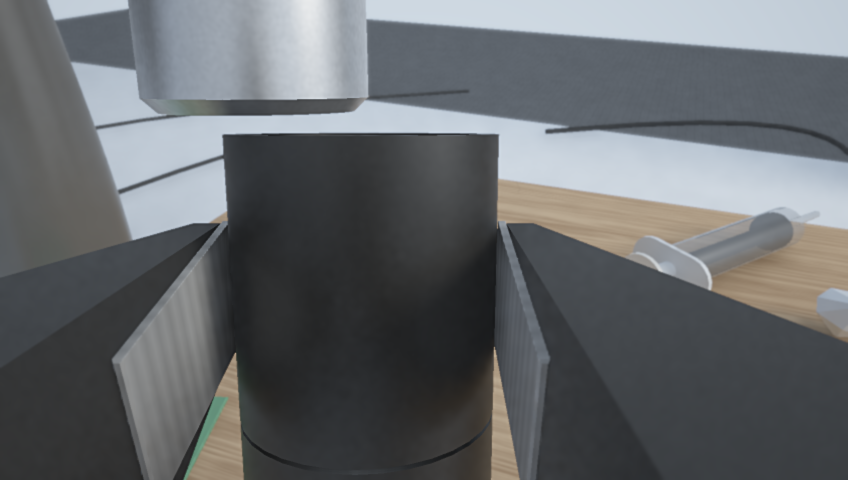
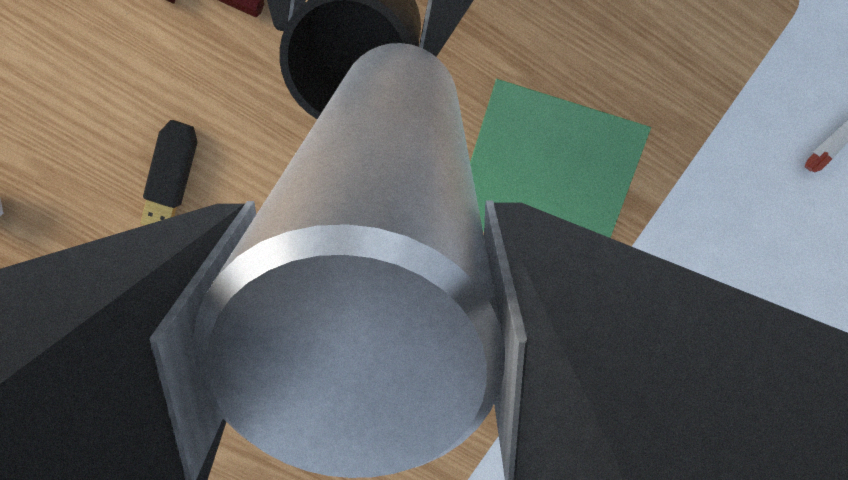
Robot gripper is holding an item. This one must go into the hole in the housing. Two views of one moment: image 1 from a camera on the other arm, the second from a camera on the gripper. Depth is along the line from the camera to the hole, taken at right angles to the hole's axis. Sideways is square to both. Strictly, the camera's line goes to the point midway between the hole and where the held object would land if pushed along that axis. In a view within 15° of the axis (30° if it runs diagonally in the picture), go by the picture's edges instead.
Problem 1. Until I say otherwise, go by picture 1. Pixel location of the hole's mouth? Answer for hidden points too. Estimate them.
[363, 133]

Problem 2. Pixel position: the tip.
[260, 111]

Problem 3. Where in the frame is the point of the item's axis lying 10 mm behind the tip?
[255, 38]

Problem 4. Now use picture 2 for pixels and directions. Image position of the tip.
[399, 102]

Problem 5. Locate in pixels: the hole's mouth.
[347, 63]

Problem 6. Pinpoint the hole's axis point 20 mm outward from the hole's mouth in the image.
[336, 84]

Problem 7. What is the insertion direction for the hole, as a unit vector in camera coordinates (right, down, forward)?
[0.02, -0.50, 0.86]

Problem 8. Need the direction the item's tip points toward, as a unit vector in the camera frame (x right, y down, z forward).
[0.01, -0.44, 0.90]

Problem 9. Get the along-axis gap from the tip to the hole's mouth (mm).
3.1

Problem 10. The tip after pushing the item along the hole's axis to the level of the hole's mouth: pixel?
[400, 99]

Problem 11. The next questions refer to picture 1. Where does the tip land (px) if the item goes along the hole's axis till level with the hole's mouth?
[261, 133]

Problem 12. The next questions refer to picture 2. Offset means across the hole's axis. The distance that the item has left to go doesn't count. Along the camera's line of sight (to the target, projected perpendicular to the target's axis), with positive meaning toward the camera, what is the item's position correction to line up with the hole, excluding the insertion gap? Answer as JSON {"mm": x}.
{"mm": 3.7}

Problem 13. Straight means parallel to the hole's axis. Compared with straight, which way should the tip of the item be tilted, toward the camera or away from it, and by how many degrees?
Toward the camera, 4°

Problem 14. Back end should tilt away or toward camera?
away
